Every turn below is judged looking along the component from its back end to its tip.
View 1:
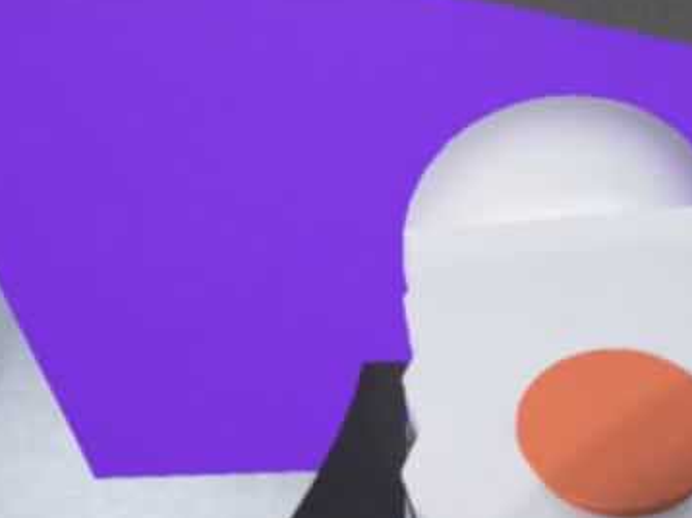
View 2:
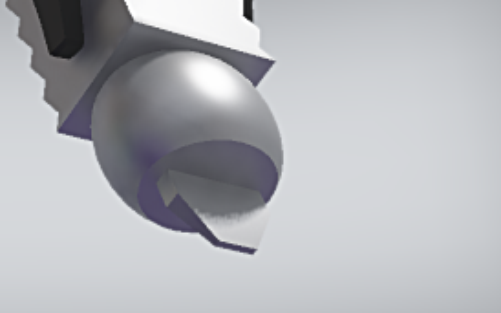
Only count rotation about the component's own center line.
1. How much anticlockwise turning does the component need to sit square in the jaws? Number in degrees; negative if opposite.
-6
